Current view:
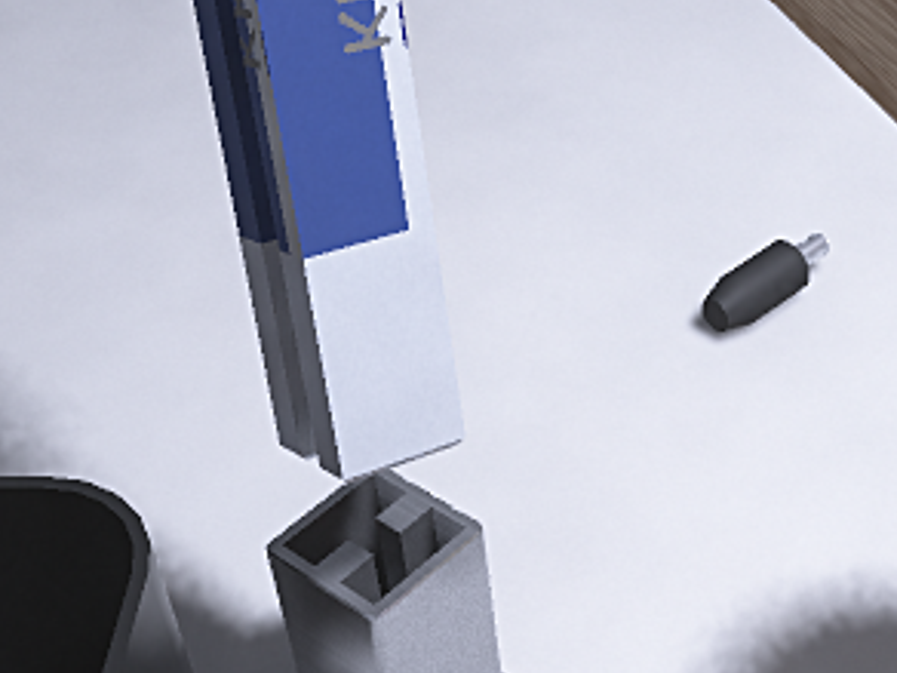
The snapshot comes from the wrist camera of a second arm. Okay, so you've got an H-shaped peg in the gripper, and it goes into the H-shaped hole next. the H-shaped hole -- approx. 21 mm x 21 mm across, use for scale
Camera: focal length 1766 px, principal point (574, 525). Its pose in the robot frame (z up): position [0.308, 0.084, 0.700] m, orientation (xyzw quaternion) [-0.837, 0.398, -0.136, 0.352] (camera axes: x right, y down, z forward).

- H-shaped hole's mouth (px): (374, 536)
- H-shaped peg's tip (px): (372, 448)
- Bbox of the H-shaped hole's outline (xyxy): [283, 478, 464, 598]
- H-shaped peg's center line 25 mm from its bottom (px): (345, 289)
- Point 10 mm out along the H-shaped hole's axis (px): (365, 492)
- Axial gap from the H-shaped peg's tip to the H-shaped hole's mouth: 22 mm
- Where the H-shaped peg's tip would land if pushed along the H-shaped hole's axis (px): (391, 547)
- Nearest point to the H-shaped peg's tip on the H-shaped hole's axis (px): (355, 437)
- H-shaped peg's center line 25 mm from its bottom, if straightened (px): (349, 319)

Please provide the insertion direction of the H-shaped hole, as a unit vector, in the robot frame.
[0.00, 0.00, -1.00]

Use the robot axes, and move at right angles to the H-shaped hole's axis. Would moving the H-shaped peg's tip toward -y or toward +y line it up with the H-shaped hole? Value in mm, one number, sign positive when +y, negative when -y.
4

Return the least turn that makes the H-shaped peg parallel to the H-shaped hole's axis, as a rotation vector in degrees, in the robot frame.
[17, -14, 0]

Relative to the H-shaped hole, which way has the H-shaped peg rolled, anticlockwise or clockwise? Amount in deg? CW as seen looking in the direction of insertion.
Clockwise, 13°

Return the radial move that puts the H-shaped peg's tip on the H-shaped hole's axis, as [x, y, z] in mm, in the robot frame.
[0.1, 3.9, 0.0]

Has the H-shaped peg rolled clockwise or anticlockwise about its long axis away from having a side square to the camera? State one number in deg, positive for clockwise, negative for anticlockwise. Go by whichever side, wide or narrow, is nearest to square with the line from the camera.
-25

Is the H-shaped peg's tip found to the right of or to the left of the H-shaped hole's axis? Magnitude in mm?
Right, 2 mm

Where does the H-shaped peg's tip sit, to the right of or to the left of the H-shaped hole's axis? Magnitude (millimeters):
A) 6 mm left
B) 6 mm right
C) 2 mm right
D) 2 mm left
C

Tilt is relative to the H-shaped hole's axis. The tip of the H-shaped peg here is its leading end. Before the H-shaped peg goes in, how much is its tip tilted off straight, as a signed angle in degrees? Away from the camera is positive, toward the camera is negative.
-21°

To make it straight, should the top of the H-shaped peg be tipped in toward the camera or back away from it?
It should be tipped 21 degrees in toward the camera.

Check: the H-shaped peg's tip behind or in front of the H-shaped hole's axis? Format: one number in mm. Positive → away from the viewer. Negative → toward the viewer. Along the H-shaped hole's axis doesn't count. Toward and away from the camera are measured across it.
-3

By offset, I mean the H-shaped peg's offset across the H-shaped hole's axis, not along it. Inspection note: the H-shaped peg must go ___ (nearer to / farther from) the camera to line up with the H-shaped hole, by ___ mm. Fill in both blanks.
Farther from, 3 mm
